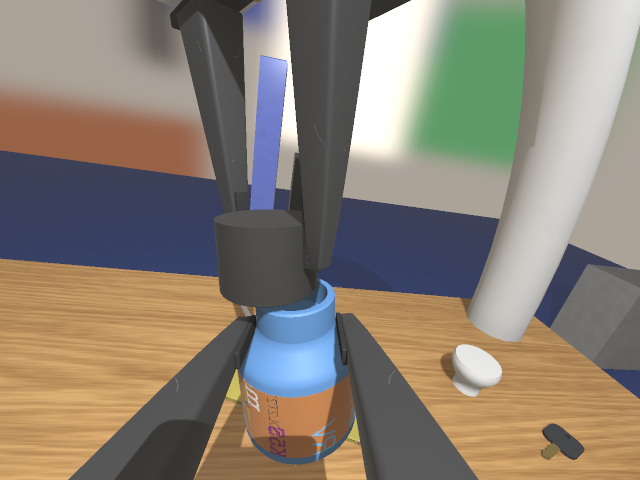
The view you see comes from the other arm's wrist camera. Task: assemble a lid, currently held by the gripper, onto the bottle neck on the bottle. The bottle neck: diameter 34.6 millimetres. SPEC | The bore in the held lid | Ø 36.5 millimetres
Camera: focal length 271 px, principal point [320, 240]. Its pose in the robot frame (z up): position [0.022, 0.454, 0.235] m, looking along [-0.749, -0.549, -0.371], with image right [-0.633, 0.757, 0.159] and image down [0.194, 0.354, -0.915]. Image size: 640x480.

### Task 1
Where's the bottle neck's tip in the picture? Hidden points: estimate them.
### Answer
[294, 292]

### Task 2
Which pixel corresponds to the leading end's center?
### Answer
[270, 284]

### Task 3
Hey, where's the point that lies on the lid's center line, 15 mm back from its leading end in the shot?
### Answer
[269, 251]

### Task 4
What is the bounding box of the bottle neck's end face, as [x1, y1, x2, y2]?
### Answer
[255, 275, 333, 314]

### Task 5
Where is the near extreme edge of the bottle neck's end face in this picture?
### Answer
[298, 314]

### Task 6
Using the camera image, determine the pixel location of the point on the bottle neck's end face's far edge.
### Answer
[292, 275]

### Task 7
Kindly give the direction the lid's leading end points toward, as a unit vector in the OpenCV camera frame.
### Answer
[-0.02, 0.96, 0.26]

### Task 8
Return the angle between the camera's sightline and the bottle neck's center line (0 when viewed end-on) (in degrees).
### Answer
61

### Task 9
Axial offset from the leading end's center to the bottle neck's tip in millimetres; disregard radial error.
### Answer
3 mm

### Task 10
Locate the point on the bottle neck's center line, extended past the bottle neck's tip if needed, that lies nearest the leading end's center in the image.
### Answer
[294, 286]

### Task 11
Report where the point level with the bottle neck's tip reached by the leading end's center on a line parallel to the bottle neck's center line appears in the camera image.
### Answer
[270, 290]

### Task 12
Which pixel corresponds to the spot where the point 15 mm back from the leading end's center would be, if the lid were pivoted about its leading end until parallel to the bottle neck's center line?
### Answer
[267, 252]

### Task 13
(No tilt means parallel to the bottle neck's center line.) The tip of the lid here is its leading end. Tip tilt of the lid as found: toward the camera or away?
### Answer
As found, the tip is tilted 3° toward the camera.

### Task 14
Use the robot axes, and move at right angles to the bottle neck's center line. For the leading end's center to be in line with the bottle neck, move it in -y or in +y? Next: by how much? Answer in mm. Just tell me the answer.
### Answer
10 mm +y

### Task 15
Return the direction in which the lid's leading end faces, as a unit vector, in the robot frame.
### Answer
[0.01, 0.18, -0.98]

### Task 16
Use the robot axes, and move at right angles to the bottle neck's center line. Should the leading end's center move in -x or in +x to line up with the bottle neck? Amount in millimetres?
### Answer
5 mm -x

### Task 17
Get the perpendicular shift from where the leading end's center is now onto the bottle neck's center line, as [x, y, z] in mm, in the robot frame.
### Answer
[-5.1, 9.8, 2.1]

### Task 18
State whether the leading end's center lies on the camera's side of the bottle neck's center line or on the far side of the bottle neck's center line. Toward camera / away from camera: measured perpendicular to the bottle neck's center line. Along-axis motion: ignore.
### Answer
far side

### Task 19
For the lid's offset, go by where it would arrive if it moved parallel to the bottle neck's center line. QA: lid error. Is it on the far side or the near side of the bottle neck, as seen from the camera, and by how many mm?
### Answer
Far side, 4 mm
